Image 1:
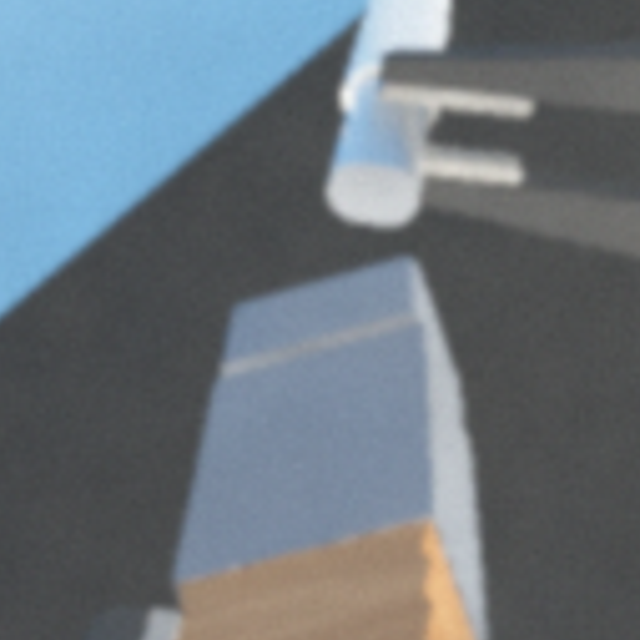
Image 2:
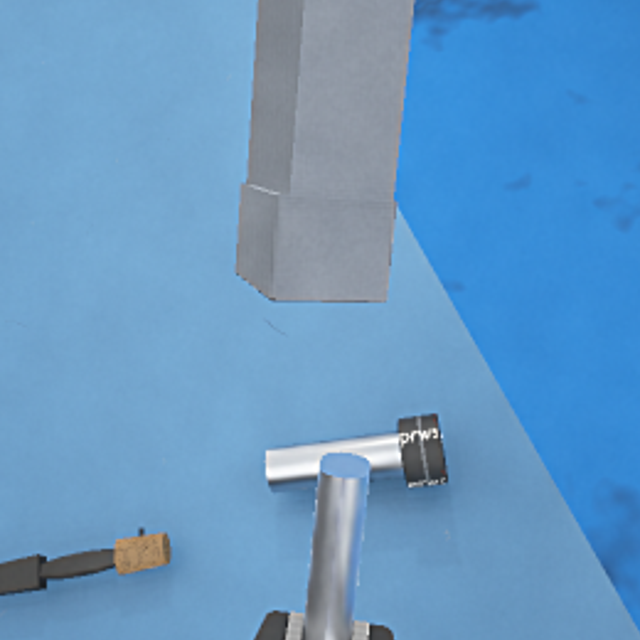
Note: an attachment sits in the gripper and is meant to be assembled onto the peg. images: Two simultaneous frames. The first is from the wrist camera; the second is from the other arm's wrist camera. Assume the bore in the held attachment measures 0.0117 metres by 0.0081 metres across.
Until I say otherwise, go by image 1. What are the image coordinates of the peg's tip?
(373, 194)
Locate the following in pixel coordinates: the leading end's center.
(346, 349)
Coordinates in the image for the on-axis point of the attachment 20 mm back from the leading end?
(340, 446)
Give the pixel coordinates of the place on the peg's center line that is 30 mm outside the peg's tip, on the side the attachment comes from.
(354, 297)
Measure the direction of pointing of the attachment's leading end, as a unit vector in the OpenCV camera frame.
[0.07, -0.25, 0.97]
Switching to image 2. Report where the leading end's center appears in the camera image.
(307, 287)
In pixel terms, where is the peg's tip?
(345, 464)
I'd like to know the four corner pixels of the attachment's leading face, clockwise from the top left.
(233, 272), (336, 275), (390, 303), (270, 302)
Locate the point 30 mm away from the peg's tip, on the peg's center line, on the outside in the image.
(365, 264)
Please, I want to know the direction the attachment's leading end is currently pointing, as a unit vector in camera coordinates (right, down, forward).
[-0.08, 0.97, 0.23]
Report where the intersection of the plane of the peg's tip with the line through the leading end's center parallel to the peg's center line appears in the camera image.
(291, 457)
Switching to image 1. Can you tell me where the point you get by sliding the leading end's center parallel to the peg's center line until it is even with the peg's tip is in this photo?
(363, 255)
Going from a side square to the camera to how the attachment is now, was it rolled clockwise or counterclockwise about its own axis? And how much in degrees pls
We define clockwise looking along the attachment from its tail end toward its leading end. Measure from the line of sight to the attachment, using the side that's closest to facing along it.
21° counterclockwise
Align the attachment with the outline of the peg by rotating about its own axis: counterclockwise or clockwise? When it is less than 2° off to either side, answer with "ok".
clockwise
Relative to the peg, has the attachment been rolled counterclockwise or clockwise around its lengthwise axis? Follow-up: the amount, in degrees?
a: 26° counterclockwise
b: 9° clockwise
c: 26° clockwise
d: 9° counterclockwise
a
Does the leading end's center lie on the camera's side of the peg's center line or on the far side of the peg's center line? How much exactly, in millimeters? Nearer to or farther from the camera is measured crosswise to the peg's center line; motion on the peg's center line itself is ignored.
8 mm to the far side
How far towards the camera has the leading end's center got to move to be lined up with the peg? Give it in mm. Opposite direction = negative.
8
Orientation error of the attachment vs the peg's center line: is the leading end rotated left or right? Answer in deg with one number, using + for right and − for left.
-3
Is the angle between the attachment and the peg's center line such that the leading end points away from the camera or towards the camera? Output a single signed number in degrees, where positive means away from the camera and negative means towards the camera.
0
